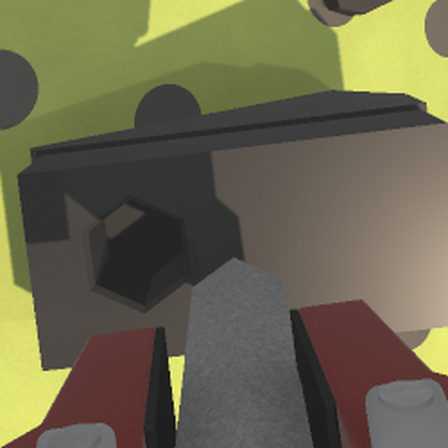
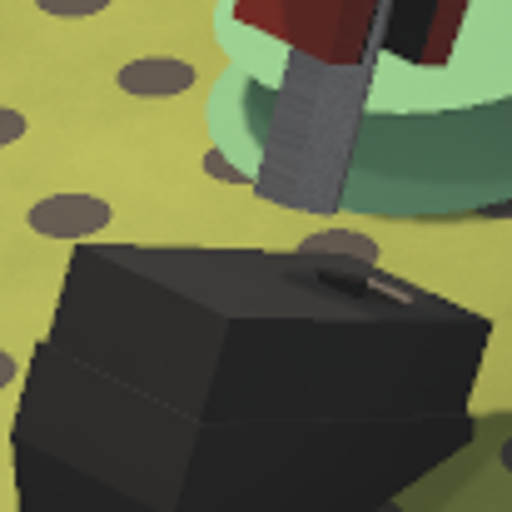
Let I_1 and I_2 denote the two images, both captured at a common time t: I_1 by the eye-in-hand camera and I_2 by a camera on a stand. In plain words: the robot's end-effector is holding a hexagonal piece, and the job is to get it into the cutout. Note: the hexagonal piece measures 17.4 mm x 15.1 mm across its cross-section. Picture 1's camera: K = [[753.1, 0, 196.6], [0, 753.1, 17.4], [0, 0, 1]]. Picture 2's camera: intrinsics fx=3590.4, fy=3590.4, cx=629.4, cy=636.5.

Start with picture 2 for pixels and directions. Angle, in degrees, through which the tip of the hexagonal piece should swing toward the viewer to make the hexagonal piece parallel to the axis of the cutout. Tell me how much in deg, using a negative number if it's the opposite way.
-1
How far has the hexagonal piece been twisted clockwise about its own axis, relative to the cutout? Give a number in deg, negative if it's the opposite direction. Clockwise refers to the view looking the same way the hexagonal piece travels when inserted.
0
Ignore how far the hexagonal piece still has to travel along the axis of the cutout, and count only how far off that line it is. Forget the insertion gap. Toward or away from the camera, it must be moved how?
Away from the camera
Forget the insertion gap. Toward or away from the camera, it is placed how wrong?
Too much toward the camera
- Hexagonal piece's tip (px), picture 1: (240, 307)
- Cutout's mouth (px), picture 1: (136, 254)
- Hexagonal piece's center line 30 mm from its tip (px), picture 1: (244, 409)
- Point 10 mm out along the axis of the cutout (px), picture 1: (129, 272)
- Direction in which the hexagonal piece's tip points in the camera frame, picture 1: [0.04, -0.05, 1.00]
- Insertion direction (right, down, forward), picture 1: [0.04, -0.01, 1.00]
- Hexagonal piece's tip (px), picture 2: (295, 202)
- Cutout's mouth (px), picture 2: (361, 287)
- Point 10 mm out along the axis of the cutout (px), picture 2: (376, 237)
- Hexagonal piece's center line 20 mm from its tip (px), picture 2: (322, 97)
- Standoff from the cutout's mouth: 14 mm
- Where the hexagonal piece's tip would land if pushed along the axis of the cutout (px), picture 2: (274, 272)
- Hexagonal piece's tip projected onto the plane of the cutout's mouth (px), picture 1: (239, 279)
